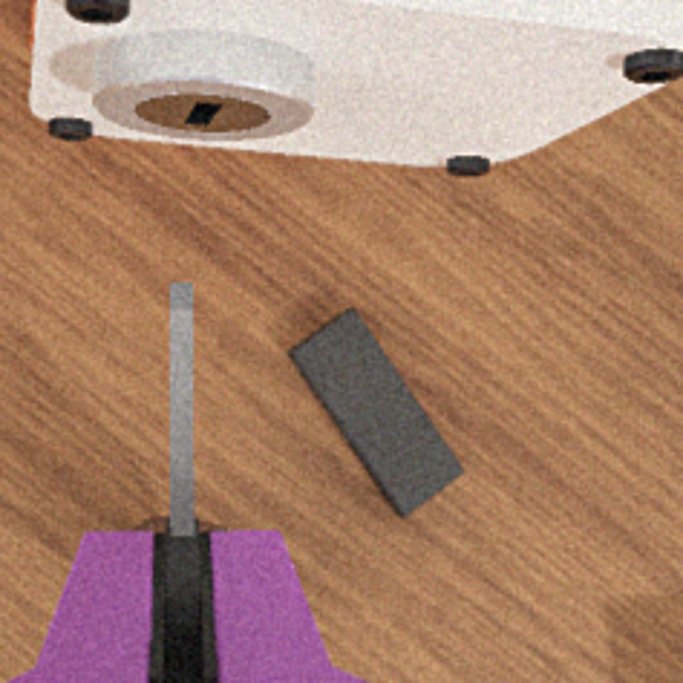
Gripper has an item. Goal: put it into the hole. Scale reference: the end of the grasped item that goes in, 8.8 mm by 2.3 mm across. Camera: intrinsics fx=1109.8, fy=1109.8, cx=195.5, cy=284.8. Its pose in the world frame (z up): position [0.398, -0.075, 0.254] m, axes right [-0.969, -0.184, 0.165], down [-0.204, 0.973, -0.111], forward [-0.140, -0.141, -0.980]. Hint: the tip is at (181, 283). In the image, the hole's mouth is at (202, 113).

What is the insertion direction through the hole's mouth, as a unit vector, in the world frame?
[0.13, -0.99, 0.00]

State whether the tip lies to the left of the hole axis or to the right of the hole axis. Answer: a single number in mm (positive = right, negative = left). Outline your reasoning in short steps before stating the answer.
Tip at (181, 283), hole at (202, 113)
Gap along the axis ≈ 18.6 mm
Pushed straight in, it lands at (190, 112)
Its miss has a component of 12.2 px left
Scale that way ≈ 9.27 px/mm
Offset = 12.2 / 9.27 = 1.3 mm
=> -1.3

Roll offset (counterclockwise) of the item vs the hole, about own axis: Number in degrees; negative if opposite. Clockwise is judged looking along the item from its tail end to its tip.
9

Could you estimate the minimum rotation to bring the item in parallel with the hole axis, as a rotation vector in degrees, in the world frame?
[2, 0, -4]

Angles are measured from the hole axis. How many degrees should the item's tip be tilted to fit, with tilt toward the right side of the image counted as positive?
3°

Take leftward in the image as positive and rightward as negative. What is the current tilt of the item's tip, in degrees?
3°
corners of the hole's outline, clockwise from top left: (197, 100), (223, 103), (207, 125), (183, 123)
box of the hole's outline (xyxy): [183, 100, 223, 125]
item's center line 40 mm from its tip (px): (183, 670)
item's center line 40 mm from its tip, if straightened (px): (159, 674)
